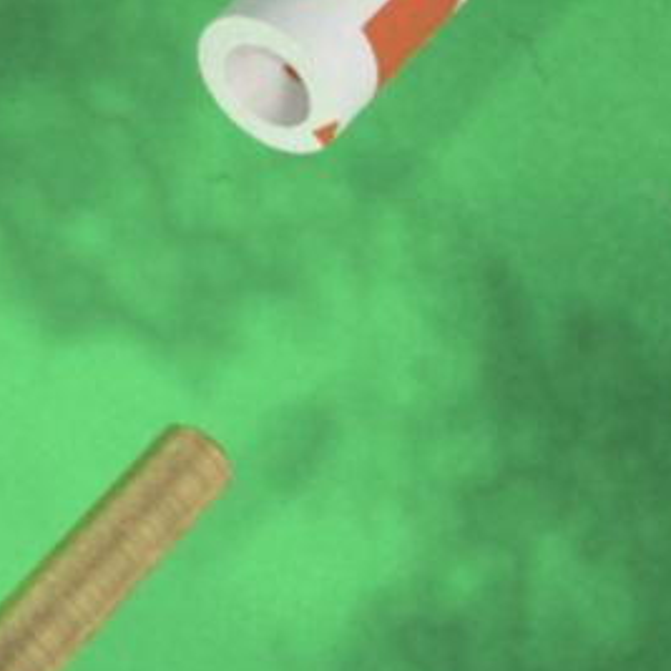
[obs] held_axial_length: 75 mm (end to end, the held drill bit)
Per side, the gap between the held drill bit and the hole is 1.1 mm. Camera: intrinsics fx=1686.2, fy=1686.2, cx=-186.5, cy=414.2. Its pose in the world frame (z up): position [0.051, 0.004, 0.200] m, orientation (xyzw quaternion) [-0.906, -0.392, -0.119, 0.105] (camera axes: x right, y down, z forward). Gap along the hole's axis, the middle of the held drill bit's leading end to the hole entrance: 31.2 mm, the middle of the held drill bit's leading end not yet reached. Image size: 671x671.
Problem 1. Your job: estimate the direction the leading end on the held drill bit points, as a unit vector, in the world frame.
[0.01, 1.00, -0.03]
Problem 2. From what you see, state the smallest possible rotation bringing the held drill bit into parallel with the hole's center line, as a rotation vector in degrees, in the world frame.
[1, 0, 1]
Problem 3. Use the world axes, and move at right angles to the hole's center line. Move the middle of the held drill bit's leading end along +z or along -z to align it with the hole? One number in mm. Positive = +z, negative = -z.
-5.5
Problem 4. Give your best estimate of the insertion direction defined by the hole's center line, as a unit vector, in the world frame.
[0.00, 1.00, 0.00]
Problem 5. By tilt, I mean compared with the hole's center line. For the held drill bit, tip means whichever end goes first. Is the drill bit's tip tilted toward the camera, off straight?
No.
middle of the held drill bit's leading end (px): (202, 450)
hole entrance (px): (266, 86)
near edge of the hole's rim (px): (286, 61)
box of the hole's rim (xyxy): [224, 43, 310, 127]
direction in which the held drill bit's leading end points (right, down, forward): [0.68, -0.66, 0.31]
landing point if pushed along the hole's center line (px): (419, 212)
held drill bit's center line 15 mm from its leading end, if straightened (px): (88, 575)
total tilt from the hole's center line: 1.6°
